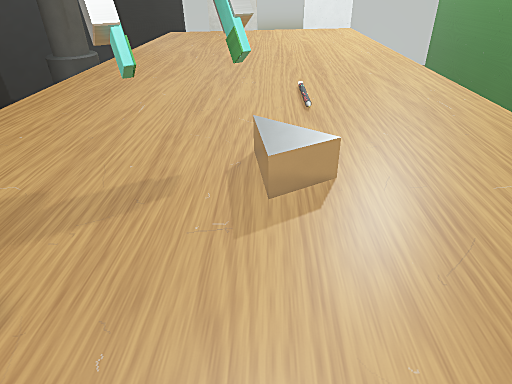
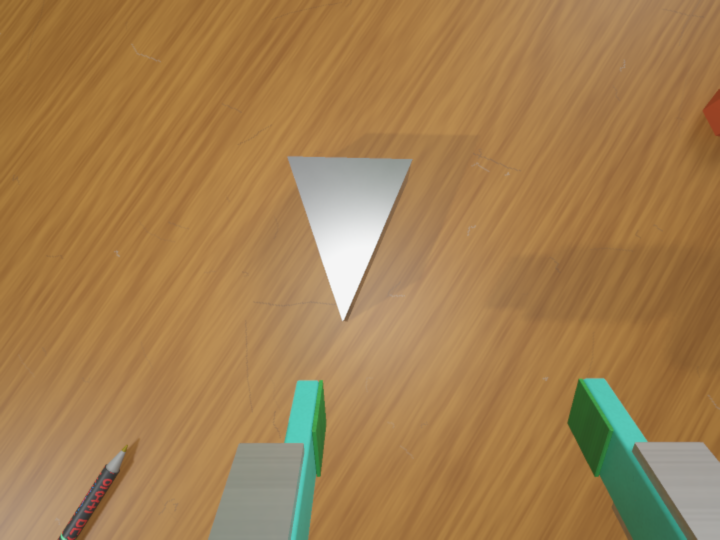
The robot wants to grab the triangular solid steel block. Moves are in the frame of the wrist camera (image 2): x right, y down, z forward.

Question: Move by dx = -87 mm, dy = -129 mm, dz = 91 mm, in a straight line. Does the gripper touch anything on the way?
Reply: Yes

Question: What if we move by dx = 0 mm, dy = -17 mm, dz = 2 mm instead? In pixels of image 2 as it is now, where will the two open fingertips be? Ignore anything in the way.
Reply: (325, 349) and (569, 347)

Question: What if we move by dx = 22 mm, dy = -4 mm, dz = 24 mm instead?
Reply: (386, 374) and (599, 373)

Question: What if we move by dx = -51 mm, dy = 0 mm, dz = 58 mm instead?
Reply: (226, 365) and (402, 364)

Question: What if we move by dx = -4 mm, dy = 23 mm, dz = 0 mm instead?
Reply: (313, 471) and (560, 471)
